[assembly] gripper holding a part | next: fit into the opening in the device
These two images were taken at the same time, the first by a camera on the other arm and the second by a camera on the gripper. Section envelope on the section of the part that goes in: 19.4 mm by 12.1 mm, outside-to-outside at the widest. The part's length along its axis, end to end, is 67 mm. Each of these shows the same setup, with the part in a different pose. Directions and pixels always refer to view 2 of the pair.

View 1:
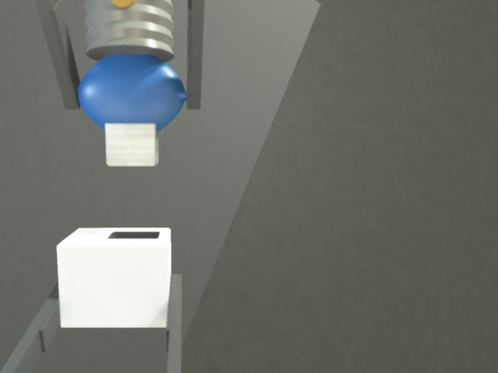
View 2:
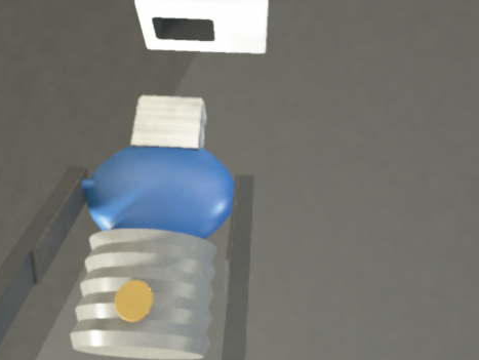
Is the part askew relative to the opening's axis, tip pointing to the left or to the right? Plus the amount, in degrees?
0.0°

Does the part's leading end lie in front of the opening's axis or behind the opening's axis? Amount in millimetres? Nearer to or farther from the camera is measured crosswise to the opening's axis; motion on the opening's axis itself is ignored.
0.0 mm

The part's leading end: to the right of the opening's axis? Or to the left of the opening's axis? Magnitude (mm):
0.0 mm
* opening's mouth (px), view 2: (184, 29)
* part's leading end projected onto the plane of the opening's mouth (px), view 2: (184, 29)
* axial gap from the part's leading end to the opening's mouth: 28.8 mm

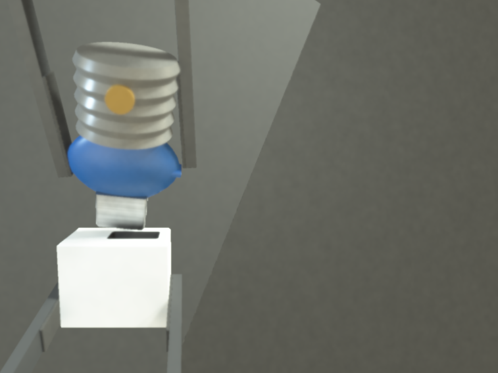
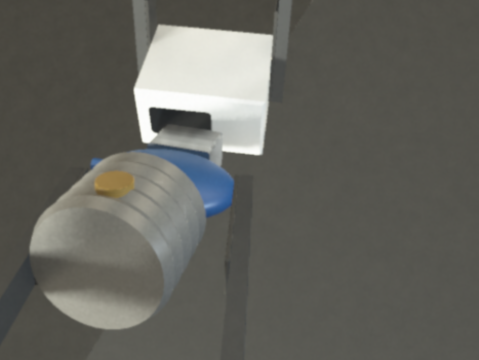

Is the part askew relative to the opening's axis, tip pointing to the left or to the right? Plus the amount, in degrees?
12.6° right

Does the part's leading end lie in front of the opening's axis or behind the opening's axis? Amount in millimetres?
1.8 mm behind

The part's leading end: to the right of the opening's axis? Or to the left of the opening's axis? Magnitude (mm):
6.1 mm right
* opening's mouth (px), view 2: (180, 123)
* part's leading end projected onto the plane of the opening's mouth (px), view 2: (197, 131)
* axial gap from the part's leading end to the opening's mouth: 5.8 mm

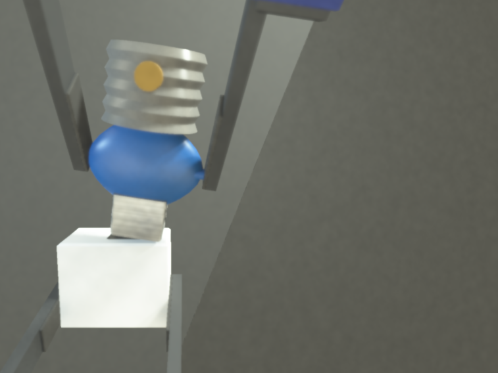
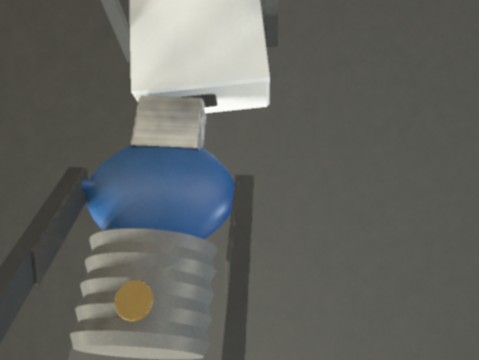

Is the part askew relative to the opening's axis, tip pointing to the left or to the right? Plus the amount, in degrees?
9.4° right

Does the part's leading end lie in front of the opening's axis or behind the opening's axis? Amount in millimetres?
8.1 mm in front

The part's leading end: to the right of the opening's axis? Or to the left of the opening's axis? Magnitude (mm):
3.6 mm left
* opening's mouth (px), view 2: (184, 103)
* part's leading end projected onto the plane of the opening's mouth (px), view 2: (172, 95)
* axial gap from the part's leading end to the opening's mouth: 3.3 mm

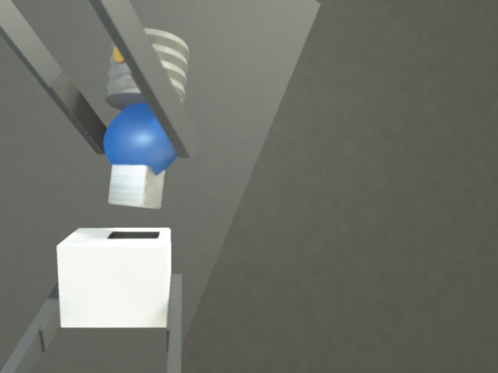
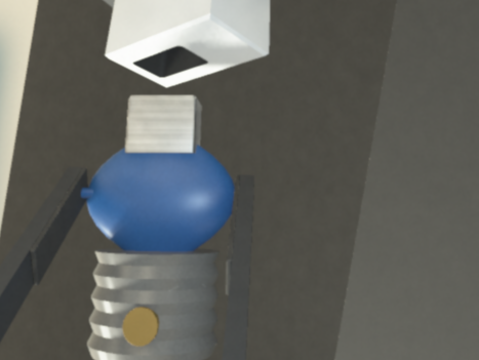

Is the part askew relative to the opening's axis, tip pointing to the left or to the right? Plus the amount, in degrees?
3.4° left

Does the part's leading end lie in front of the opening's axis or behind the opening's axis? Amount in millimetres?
0.1 mm behind

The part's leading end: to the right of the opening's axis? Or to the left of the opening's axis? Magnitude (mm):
0.1 mm right
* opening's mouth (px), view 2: (170, 62)
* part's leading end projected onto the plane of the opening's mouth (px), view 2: (170, 63)
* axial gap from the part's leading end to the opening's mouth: 12.0 mm

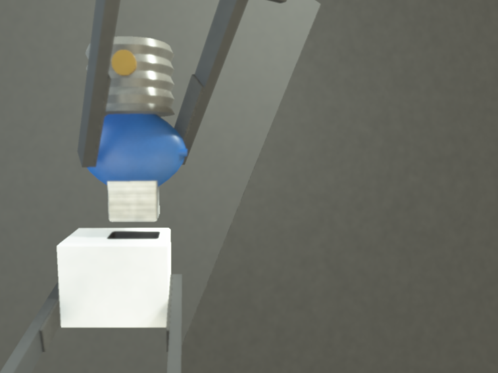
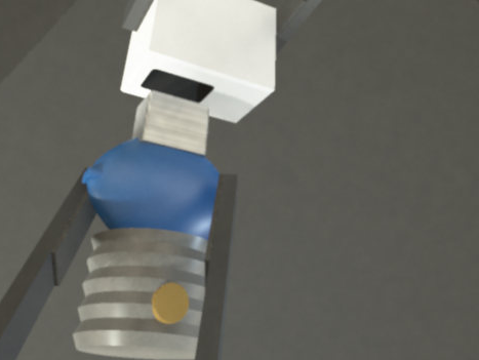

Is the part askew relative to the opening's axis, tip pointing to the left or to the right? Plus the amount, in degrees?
0.4° left

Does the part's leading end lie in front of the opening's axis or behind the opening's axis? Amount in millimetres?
0.1 mm in front

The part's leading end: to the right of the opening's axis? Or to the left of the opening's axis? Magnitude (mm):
0.3 mm left
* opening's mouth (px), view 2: (177, 86)
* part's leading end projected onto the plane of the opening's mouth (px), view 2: (176, 86)
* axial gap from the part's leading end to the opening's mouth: 6.9 mm
